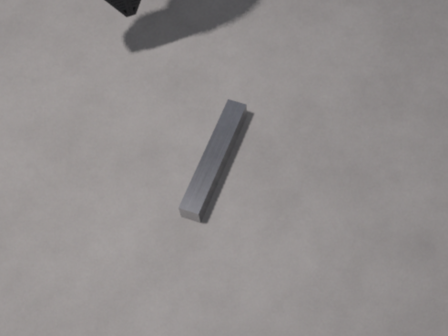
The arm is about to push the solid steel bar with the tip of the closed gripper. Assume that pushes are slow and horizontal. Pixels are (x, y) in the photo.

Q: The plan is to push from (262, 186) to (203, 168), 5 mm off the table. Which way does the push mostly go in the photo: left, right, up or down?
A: left

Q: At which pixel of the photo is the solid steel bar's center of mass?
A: (214, 159)

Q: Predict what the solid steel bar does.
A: It slides, and turns clockwise by about 25° (seen from above).
